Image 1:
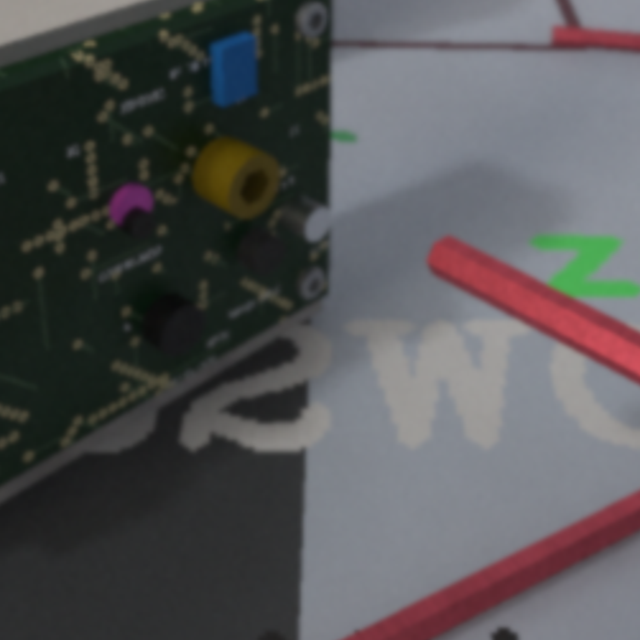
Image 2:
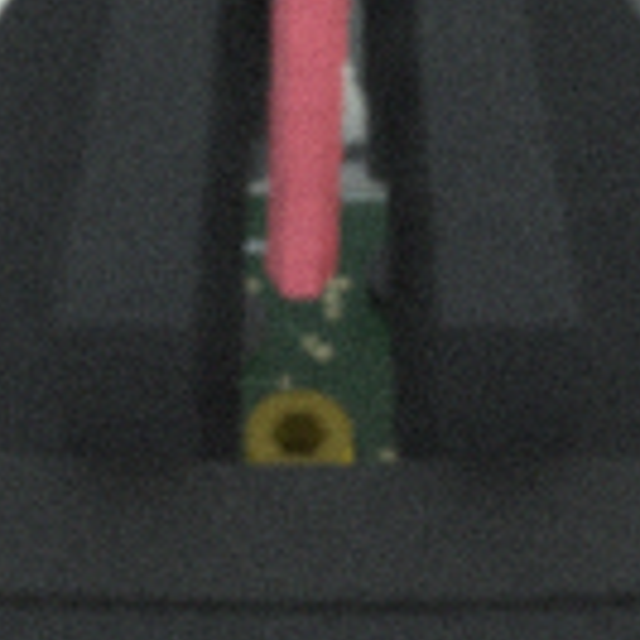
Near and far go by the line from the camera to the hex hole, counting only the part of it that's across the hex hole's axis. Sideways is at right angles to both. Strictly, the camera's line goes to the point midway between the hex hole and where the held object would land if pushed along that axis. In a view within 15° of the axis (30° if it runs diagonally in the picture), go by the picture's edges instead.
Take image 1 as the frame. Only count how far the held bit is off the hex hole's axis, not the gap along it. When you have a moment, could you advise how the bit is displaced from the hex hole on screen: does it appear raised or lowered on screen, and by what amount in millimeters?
Raised, 3 mm

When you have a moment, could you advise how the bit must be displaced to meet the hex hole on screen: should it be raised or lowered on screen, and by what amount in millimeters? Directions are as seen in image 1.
Lowered, 3 mm

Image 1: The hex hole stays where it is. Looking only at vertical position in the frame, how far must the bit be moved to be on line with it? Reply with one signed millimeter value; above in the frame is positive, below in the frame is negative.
-3 mm

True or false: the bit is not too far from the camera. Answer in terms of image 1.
True

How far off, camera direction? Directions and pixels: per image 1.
2 mm too close to the camera.
